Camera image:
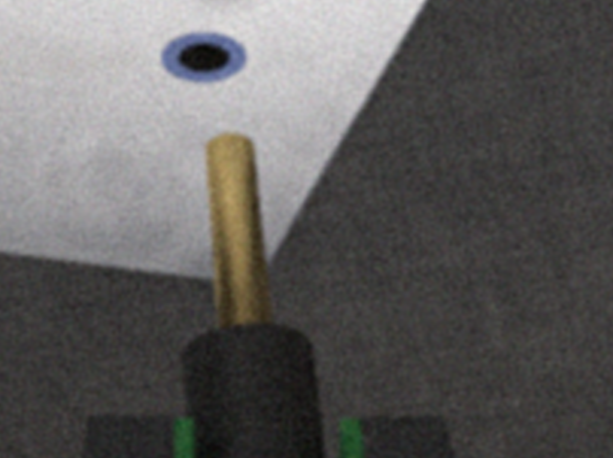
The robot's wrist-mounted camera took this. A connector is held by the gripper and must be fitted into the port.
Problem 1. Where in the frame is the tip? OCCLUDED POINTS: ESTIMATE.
(229,141)

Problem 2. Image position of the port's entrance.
(203,57)

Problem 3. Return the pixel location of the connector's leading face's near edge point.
(229,131)

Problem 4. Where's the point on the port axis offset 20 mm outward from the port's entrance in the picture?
(207,276)

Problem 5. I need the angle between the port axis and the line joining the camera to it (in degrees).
54

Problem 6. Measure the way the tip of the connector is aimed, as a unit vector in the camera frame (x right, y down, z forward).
[-0.05, -0.77, 0.63]

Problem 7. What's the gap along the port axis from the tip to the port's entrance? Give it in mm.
8.0 mm

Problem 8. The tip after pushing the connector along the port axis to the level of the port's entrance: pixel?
(226,58)

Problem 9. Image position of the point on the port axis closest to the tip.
(205,140)

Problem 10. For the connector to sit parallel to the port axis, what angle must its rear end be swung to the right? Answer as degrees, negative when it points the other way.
-3
